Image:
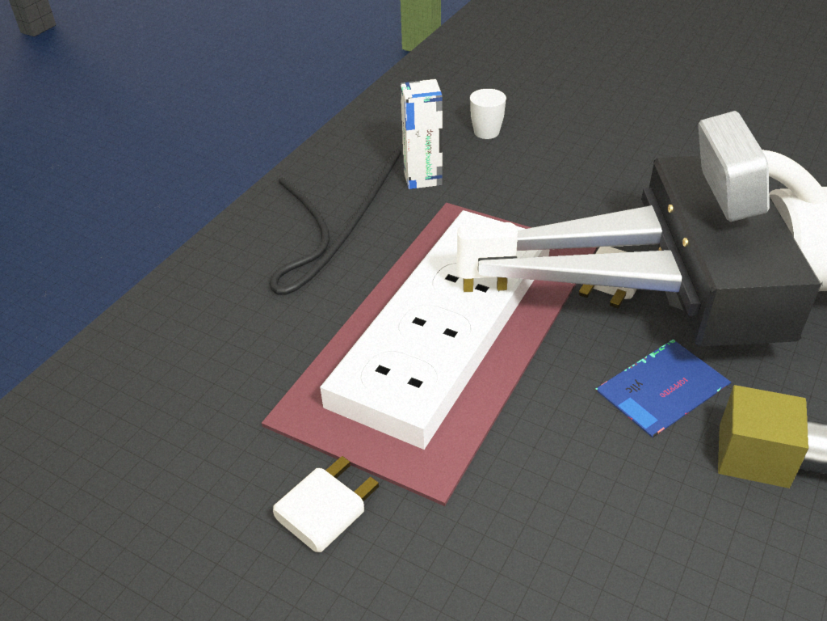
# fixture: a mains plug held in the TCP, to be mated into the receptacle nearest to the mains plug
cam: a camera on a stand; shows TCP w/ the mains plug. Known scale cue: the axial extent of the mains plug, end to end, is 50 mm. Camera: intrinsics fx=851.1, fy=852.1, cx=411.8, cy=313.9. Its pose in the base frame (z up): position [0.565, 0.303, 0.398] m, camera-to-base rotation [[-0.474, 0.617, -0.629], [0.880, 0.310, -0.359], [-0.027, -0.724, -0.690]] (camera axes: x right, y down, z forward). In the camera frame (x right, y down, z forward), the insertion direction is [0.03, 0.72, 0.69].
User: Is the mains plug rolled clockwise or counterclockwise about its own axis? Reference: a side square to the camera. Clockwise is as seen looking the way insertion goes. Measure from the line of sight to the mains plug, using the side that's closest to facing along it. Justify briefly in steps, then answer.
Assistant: Across its leading end, its midline runs from x=463, y=291 to x=506, y=288
Square to the camera, that would run from x=463, y=289 to x=506, y=290
So it's rolled about 8° counterclockwise
=> Counterclockwise

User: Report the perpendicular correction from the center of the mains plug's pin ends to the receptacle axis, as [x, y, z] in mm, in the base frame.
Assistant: [-0.8, -13.5, 0.0]

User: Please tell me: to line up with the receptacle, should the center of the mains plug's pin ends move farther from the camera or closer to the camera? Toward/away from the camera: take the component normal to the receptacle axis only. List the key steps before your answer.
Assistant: Leading end at x=484, y=289, receptacle at x=466, y=283
Gap along the axis ≈ 0.1 mm
Pushed straight in, it lands at x=484, y=290
Its miss has a component of 6.3 px closer to the camera
Scale that way ≈ 1.02 px/mm
Offset = 6.3 / 1.02 = 6.2 mm
=> Farther

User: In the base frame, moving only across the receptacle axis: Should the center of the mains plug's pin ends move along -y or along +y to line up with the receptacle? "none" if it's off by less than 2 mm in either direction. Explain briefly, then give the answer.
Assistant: Move right ≈ -12.0 mm, along [-0.41, 0.91, 0.00]
Move farther from the camera ≈ 6.2 mm, along [-0.91, -0.41, 0.00]
y: -12.0 × 0.91 + 6.2 × -0.41 = -13.5 mm
=> -y

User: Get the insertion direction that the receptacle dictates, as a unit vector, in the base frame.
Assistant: [0.00, 0.00, -1.00]

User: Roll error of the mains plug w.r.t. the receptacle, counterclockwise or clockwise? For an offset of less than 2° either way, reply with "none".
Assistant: Counterclockwise

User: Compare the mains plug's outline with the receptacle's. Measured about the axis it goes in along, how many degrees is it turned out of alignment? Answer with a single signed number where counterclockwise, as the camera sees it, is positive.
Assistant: +31 degrees
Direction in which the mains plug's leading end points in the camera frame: [0.03, 0.72, 0.69]
